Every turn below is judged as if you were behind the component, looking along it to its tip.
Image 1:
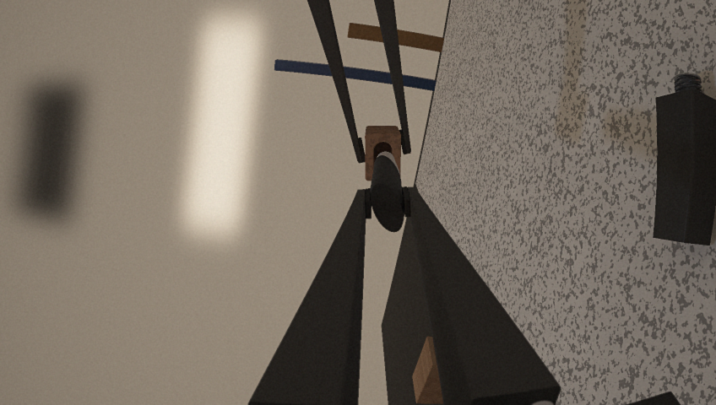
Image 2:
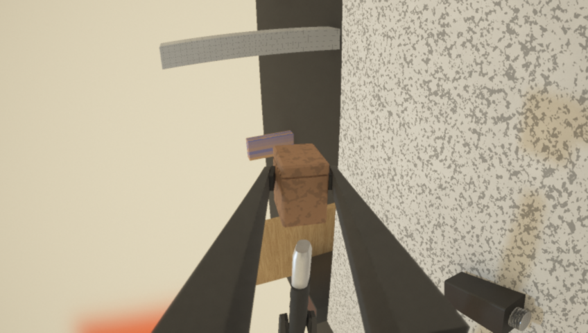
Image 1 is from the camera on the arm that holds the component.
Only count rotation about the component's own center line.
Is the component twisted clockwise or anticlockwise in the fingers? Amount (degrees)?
Anticlockwise, 19°
